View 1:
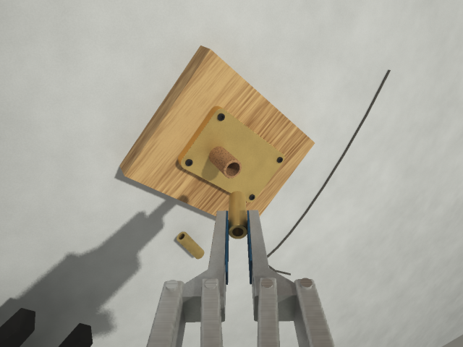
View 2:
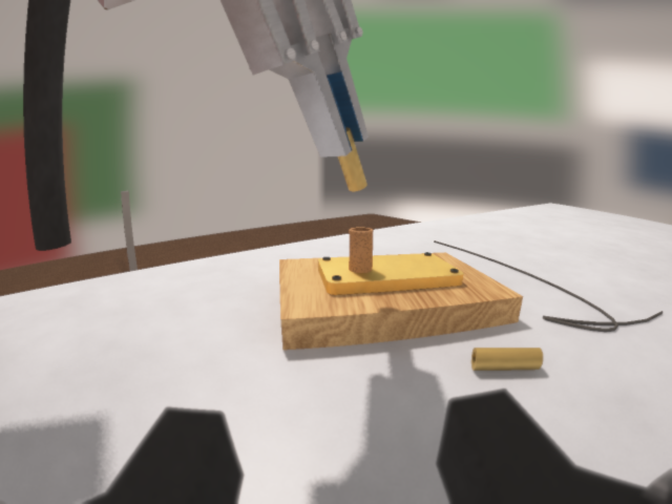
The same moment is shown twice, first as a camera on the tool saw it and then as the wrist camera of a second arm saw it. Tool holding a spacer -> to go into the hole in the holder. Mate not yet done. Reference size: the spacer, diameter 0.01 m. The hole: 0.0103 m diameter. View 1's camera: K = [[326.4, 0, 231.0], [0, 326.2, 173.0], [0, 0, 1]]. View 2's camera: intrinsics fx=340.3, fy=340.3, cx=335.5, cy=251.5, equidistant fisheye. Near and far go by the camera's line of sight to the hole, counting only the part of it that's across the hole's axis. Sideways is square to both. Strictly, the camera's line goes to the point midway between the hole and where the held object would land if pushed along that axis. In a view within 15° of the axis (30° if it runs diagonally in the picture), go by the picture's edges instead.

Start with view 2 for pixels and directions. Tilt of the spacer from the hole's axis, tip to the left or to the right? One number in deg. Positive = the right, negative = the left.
16
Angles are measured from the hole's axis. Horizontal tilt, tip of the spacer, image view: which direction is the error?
Right
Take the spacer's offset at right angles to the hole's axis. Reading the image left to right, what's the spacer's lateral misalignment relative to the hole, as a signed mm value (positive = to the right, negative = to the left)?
-2.3 mm
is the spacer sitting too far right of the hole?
no
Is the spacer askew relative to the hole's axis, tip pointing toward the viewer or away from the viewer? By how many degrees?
23 degrees away
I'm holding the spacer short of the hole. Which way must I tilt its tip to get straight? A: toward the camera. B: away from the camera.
A
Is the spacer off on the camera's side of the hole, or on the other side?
the camera's side
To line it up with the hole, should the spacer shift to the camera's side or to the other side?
the other side
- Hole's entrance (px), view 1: (233, 169)
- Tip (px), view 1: (237, 197)
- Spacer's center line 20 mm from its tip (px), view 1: (237, 218)
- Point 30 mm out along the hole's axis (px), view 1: (256, 191)
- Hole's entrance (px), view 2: (361, 229)
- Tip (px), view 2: (357, 186)
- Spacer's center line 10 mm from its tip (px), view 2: (352, 169)
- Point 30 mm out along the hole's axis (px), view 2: (362, 175)
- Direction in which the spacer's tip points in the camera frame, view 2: [0.30, 0.76, 0.57]
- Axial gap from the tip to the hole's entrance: 24.7 mm
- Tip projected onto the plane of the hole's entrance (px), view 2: (357, 233)
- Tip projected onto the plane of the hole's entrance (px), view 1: (219, 178)
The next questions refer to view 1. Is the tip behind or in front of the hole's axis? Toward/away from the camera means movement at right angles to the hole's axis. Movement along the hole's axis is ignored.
In front
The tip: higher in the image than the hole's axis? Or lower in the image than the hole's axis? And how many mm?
10.9 mm lower
